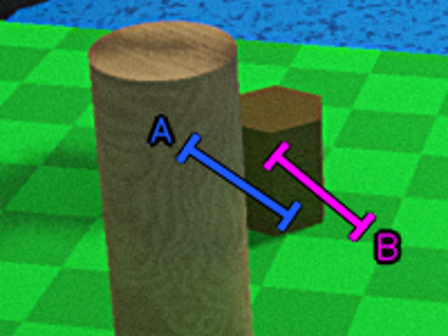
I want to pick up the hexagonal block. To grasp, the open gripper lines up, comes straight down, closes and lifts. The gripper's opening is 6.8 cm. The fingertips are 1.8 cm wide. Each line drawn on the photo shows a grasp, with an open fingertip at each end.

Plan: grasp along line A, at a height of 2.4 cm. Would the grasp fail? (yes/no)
yes
